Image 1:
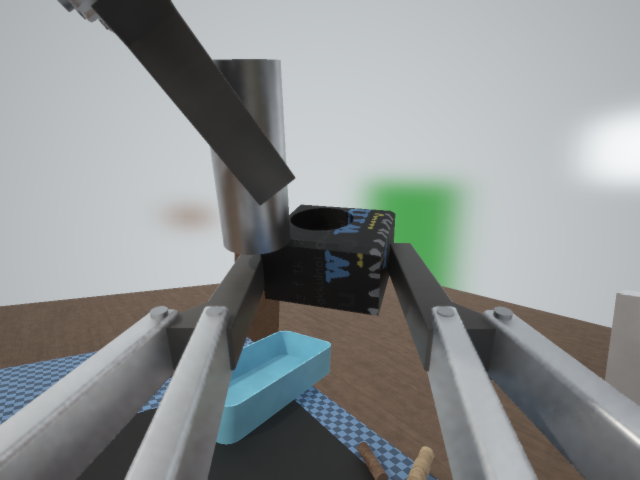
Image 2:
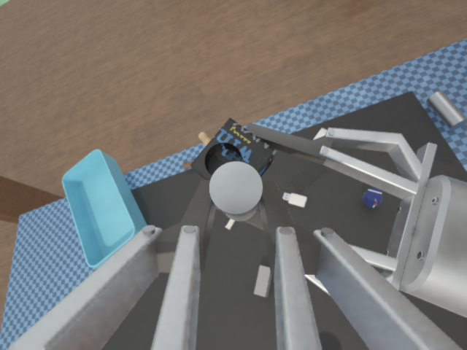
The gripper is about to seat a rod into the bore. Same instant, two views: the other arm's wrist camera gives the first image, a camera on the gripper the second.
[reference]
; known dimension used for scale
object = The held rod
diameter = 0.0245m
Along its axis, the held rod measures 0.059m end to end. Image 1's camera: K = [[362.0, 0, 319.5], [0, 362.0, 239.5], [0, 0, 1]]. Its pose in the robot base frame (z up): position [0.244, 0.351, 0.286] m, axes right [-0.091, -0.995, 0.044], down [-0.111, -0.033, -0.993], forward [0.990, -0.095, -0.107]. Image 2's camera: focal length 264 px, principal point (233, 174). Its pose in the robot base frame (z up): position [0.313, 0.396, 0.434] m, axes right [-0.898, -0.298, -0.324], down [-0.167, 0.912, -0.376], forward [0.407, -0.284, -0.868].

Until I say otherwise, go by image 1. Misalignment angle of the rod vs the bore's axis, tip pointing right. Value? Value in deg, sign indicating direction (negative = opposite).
-1
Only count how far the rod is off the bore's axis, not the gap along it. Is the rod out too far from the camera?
No
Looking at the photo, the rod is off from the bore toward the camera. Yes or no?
Yes
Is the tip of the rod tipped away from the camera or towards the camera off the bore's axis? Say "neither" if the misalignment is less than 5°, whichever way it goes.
neither
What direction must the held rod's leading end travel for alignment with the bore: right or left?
Right
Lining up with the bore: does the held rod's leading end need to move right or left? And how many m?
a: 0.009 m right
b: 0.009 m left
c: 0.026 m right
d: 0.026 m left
c
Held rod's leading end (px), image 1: (257, 239)
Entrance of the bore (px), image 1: (321, 218)
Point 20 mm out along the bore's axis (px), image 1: (320, 171)
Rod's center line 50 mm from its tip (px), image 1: (243, 94)
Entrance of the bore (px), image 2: (223, 160)
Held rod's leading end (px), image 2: (239, 203)
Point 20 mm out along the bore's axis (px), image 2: (220, 152)
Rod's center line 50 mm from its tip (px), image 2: (236, 190)
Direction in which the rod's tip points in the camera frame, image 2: [0.05, 0.23, 0.97]
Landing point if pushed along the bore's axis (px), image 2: (239, 203)
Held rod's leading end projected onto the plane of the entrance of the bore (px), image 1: (257, 241)
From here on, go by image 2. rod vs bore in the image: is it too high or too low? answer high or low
low
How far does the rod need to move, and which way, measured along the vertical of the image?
30 mm toward the top
